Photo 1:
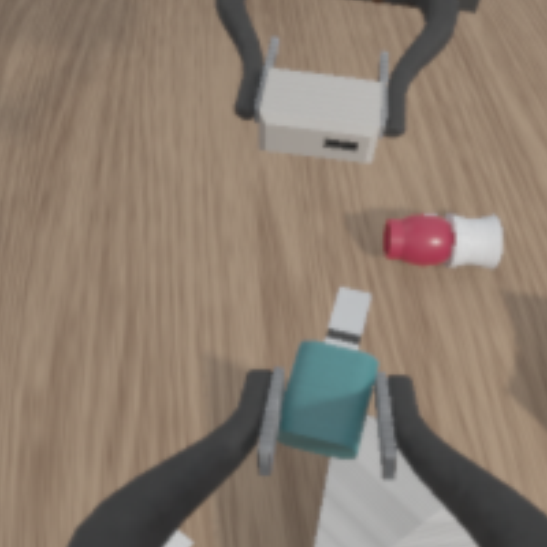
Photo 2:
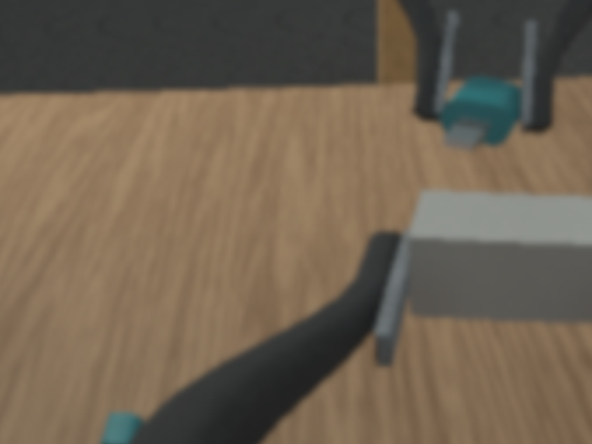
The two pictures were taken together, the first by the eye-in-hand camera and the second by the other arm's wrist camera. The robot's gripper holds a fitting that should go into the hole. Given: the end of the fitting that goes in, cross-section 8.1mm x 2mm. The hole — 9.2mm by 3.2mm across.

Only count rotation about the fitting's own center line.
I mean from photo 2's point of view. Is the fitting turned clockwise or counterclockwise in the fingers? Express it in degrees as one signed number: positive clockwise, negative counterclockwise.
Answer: 0
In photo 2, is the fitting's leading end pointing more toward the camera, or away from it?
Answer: toward
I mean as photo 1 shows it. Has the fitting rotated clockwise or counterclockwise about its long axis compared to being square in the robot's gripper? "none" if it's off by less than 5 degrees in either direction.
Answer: none
